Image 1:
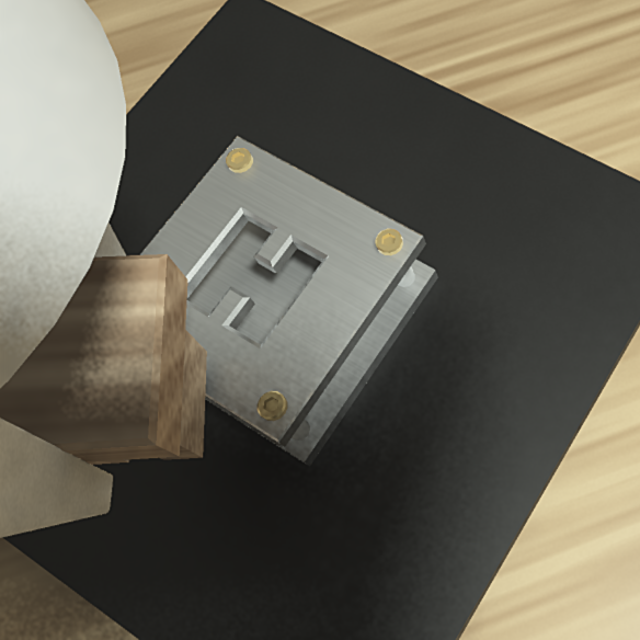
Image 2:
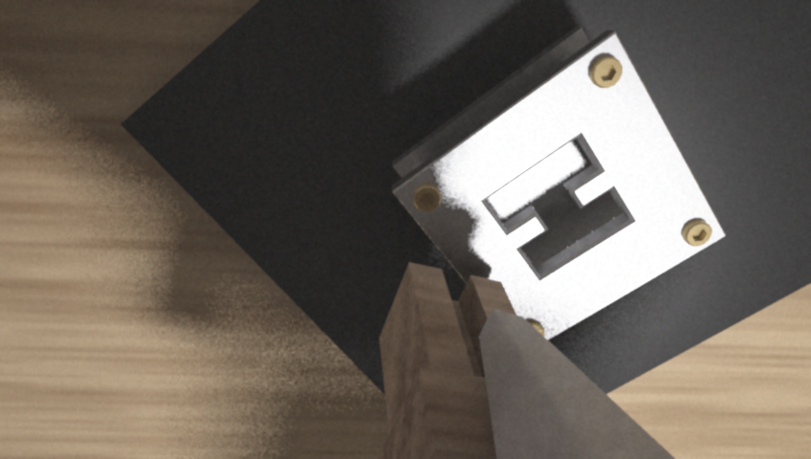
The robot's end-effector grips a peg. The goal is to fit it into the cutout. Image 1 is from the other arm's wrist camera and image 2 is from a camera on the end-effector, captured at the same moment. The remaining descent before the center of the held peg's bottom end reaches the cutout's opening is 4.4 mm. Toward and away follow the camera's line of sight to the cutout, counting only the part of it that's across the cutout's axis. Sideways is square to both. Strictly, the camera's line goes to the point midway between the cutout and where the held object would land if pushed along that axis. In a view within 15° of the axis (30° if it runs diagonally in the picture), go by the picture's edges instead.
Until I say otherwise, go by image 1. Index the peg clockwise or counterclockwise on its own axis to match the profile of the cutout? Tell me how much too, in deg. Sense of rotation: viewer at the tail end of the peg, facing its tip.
35 deg clockwise
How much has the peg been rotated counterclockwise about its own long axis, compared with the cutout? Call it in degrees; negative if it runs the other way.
+35
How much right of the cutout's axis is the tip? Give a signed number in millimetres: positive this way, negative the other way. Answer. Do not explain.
-16.1
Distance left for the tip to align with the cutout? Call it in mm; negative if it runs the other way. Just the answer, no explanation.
-16.1
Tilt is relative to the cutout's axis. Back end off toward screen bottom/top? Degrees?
Toward screen bottom, 5°
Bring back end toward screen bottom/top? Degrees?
Toward screen top, 5°
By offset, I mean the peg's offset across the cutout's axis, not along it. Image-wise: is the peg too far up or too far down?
Too far down
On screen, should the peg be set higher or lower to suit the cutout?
higher
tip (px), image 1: (149, 406)
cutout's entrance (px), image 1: (250, 275)
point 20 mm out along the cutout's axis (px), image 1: (219, 237)
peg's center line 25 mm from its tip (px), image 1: (110, 382)
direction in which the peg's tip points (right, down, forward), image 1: [-0.09, 0.34, 0.94]
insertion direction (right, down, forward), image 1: [0.06, 0.42, 0.90]
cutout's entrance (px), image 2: (559, 211)
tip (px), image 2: (439, 310)
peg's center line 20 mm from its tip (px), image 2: (456, 375)
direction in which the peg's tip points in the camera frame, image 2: [-0.12, -0.51, 0.85]
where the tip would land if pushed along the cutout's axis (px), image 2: (437, 300)
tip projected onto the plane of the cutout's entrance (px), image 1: (158, 411)
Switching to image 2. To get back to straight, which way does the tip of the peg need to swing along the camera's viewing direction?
Away from the camera
